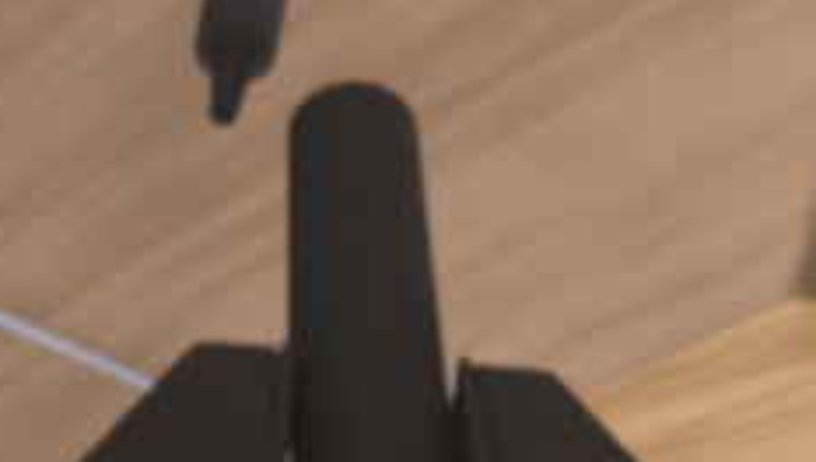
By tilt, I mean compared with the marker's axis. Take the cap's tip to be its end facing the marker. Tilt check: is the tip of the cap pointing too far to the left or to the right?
left

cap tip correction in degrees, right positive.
5

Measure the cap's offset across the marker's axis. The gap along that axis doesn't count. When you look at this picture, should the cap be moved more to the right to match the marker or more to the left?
left

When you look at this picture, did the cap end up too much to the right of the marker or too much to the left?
right

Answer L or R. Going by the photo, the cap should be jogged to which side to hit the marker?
L

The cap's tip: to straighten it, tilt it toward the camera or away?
Toward, by 5°.

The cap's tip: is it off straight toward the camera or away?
Away, by 5°.
